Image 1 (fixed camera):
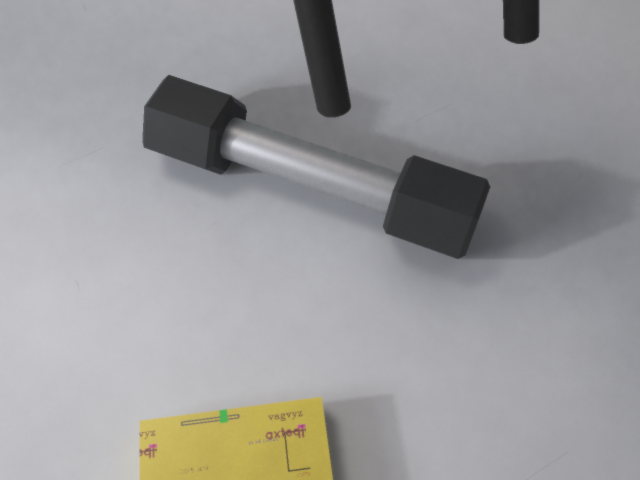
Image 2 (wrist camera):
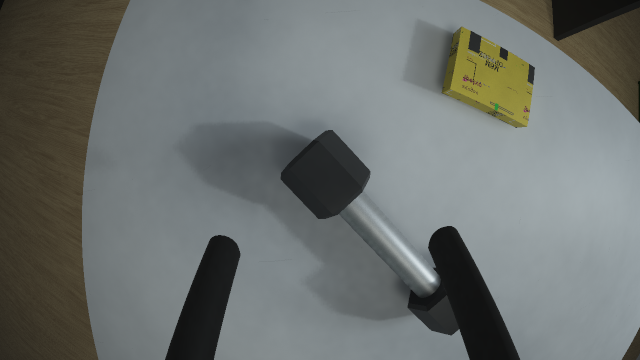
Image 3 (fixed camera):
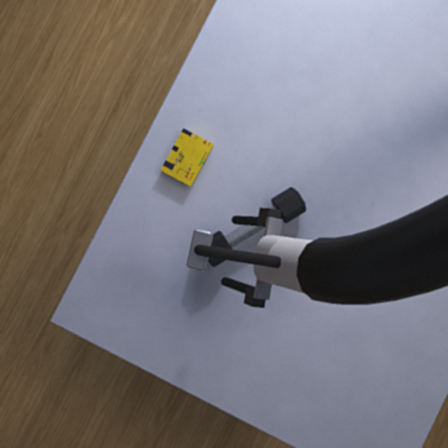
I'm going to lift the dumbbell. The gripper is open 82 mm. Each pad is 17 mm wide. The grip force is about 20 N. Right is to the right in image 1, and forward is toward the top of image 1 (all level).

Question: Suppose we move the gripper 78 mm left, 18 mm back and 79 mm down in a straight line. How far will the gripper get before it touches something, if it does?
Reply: About 100 mm
